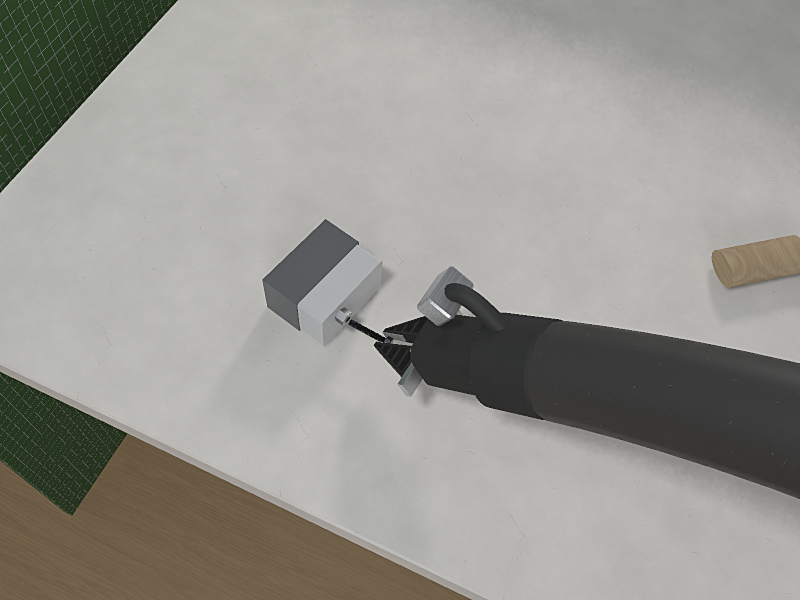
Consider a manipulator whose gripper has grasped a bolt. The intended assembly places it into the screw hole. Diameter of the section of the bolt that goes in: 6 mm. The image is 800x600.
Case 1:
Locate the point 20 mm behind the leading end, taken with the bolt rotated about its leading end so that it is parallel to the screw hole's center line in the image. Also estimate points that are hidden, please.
(368, 335)
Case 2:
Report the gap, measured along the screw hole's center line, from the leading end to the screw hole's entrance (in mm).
2.2
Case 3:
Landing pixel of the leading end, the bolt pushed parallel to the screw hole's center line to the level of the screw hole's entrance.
(347, 320)
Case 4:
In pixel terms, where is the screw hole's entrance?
(347, 319)
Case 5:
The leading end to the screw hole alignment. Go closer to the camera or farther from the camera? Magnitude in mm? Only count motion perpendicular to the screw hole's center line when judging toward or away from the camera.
Can't tell exactly from this view: somewhere between 9.0 mm closer and 3.0 mm farther. A closer look or another angle would help.
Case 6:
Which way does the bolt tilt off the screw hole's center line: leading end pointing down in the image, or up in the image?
Down
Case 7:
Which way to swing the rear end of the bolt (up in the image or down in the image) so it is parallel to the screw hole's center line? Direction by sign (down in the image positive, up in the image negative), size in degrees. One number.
7
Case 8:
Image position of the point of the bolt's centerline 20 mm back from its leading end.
(369, 332)
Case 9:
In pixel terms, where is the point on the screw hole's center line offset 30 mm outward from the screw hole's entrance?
(375, 339)
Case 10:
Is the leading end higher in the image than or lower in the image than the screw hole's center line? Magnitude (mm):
0.6 mm lower
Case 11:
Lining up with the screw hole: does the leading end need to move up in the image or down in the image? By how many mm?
0.6 mm up
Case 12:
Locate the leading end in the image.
(349, 321)
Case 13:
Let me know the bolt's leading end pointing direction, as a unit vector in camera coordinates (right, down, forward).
[-0.86, -0.45, 0.24]
